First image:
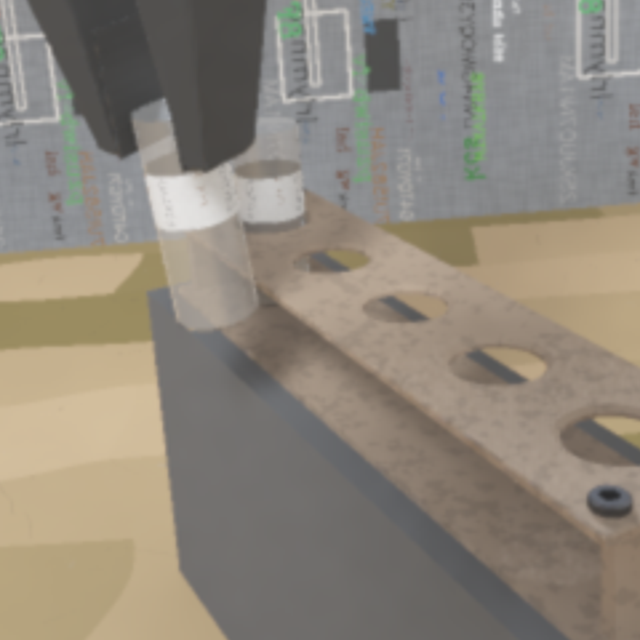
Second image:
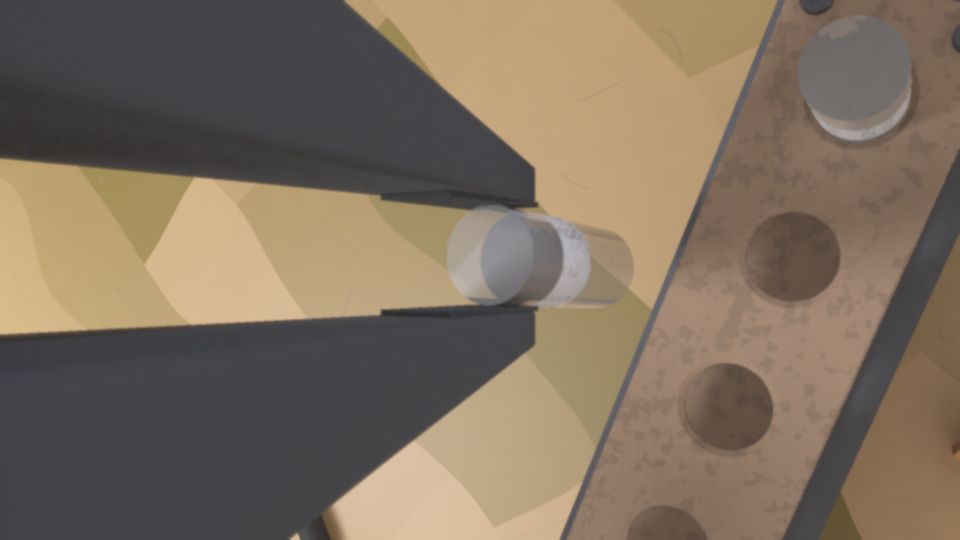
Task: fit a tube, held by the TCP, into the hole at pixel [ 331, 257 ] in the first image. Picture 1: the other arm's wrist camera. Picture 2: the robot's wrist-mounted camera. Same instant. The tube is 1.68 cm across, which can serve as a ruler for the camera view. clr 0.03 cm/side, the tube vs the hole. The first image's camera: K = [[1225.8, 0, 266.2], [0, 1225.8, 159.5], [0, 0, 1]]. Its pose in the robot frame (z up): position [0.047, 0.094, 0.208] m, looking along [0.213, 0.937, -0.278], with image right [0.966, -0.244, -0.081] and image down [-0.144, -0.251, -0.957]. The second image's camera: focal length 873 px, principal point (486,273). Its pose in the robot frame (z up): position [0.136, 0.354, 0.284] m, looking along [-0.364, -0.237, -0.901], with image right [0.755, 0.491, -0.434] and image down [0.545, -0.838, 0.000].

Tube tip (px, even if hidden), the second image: (597,268)
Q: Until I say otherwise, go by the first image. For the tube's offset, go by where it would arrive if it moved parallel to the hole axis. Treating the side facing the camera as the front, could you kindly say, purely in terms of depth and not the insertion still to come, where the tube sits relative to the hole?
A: In front of it
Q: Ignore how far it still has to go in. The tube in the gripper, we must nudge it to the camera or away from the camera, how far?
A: Away from the camera, 29.2 mm.
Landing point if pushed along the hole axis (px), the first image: (218,318)
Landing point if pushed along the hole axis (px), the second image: (599,268)
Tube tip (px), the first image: (218,314)
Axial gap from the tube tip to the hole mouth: 0.9 mm
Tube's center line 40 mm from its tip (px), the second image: (502,256)
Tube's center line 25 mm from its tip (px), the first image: (194,201)
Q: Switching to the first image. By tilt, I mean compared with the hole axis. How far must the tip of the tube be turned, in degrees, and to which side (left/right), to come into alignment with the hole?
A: 6 degrees, left
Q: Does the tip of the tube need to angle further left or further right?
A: Further left
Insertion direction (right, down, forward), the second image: [0.43, 0.00, 0.90]
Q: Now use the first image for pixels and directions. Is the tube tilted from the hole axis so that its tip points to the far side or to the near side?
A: Far side
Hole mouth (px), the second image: (791,256)
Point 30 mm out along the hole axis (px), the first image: (322,130)
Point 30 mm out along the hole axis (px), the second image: (769,253)
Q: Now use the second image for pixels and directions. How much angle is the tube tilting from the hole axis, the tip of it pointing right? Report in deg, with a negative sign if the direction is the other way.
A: 5
